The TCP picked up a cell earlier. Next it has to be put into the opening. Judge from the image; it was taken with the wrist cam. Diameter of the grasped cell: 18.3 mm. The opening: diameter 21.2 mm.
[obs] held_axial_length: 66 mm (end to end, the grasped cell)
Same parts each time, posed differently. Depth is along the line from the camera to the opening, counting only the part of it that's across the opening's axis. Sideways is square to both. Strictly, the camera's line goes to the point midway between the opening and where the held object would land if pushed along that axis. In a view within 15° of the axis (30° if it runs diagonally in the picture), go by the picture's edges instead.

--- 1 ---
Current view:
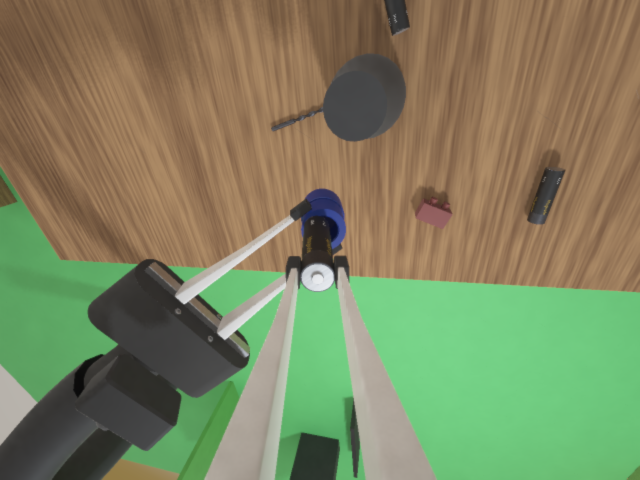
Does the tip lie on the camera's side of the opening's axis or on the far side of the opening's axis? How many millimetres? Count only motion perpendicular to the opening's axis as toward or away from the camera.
camera's side, 2.9 mm
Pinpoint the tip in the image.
(316, 227)
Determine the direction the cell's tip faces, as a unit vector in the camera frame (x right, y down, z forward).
[-0.02, -0.44, 0.90]

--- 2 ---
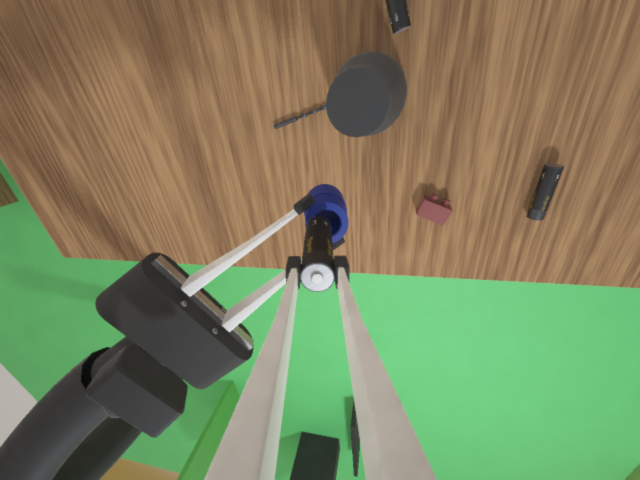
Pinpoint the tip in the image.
(318, 227)
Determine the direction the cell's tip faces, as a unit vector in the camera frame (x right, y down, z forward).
[0.00, -0.44, 0.90]

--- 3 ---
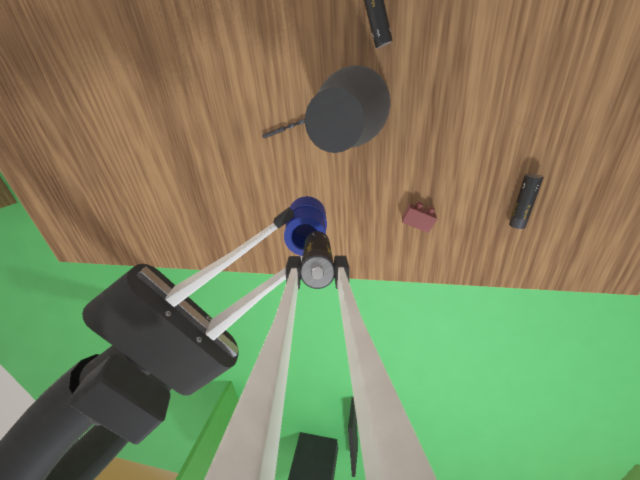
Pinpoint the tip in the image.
(317, 243)
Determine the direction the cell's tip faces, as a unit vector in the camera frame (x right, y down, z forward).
[-0.01, -0.22, 0.97]

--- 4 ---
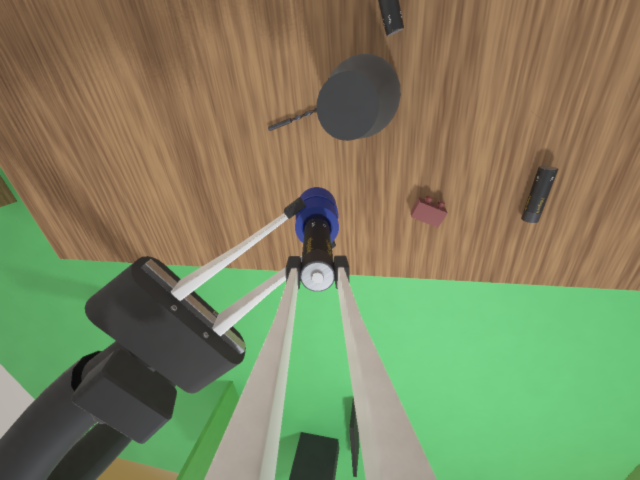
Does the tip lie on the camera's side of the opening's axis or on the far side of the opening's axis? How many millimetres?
0.0 mm
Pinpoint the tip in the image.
(317, 230)
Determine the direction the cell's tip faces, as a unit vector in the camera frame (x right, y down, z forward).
[-0.01, -0.40, 0.91]

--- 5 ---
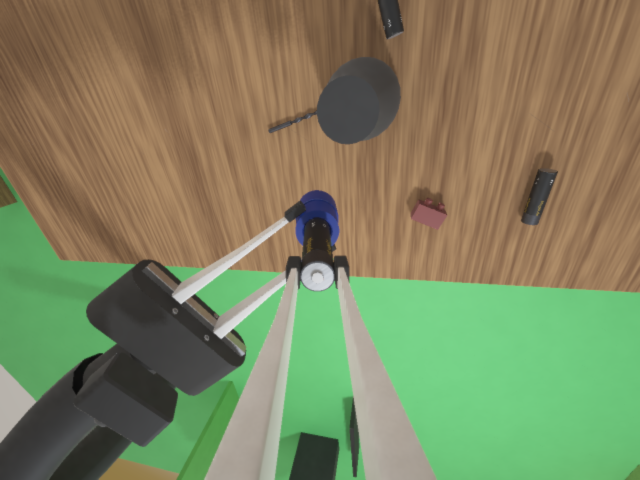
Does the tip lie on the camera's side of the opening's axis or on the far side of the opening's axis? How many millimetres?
camera's side, 2.7 mm
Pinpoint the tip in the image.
(317, 230)
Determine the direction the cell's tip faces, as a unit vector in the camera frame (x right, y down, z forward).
[-0.01, -0.40, 0.91]

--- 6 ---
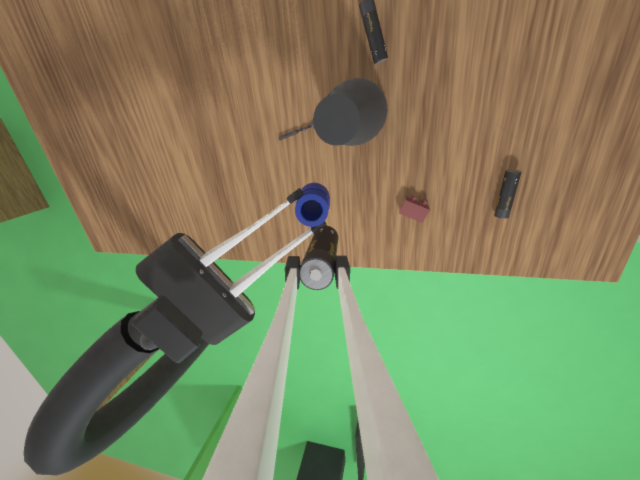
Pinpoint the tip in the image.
(326, 237)
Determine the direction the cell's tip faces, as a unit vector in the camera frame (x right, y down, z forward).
[0.10, -0.30, 0.95]

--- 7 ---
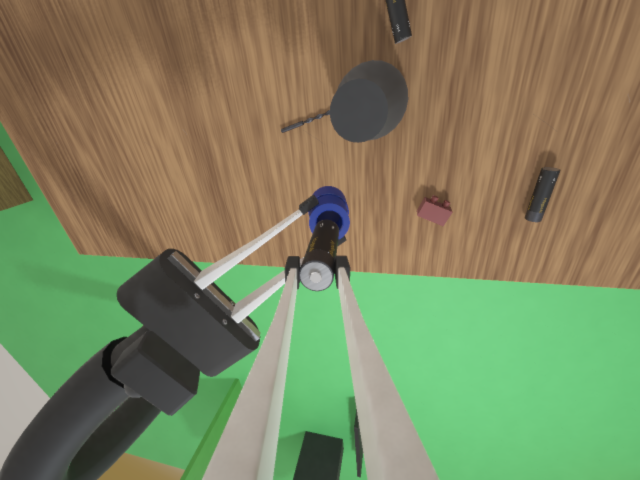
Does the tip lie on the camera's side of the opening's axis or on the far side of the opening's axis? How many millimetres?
camera's side, 2.0 mm
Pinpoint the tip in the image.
(326, 231)
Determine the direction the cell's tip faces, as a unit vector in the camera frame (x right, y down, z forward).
[0.11, -0.39, 0.92]

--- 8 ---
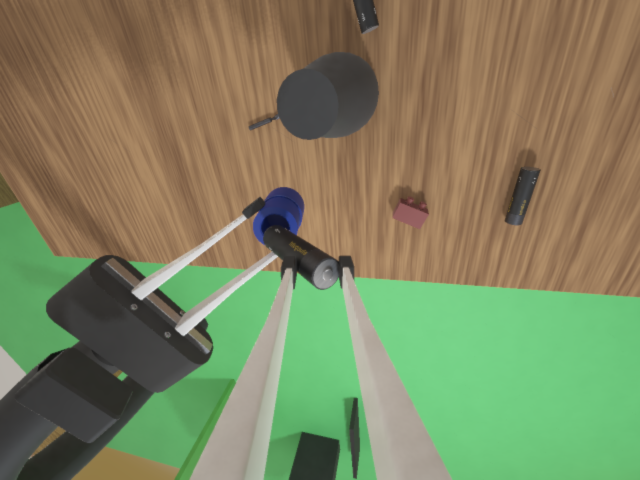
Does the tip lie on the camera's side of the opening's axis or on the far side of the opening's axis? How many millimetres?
far side, 2.1 mm
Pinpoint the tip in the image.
(275, 237)
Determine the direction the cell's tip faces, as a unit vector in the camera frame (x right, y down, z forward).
[-0.54, -0.30, 0.78]
